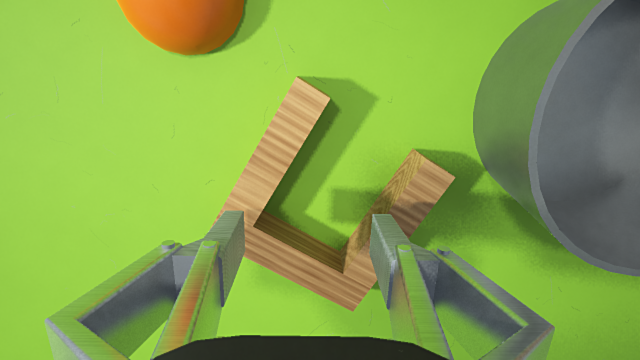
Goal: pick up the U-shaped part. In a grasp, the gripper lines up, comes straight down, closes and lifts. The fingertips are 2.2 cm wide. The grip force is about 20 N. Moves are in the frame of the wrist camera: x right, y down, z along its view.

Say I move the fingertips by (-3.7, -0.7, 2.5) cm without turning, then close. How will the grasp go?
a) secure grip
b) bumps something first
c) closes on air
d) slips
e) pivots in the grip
a

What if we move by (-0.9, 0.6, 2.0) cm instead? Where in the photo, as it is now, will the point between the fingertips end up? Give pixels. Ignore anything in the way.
(293, 239)

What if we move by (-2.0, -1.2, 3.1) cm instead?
(276, 203)

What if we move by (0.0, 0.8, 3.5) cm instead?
(310, 237)

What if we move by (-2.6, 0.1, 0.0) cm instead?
(254, 235)
